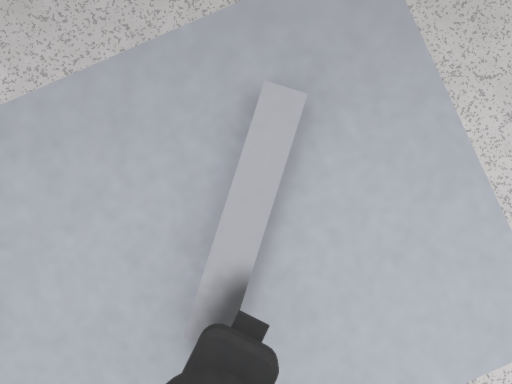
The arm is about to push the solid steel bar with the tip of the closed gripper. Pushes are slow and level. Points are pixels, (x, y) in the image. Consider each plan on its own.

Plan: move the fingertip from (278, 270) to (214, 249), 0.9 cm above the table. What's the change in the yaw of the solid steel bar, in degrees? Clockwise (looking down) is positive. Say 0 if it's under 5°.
20

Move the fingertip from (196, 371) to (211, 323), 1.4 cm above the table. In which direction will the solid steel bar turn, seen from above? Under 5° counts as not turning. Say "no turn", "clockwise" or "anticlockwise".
no turn

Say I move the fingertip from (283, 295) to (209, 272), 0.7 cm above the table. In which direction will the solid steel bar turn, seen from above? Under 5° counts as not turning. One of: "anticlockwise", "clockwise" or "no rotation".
clockwise

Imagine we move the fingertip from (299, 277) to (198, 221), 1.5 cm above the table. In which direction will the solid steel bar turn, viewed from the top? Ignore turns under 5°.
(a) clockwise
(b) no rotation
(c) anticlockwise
a

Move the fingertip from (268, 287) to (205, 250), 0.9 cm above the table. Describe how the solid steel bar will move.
It slides, and turns clockwise by about 25° (seen from above).

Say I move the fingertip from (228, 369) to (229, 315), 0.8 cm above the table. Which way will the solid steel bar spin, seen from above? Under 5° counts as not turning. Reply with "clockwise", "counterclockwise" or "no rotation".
no rotation

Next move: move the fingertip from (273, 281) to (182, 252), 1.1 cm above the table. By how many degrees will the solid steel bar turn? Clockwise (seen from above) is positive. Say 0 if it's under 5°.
31

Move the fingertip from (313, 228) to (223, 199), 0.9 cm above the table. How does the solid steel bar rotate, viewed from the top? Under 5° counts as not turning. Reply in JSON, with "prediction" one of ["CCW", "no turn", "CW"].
{"prediction": "CCW"}

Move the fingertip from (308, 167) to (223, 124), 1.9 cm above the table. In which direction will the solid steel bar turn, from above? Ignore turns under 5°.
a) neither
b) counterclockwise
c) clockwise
b

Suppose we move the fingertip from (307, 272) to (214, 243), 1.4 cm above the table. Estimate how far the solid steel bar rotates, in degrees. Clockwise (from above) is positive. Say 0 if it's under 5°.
21
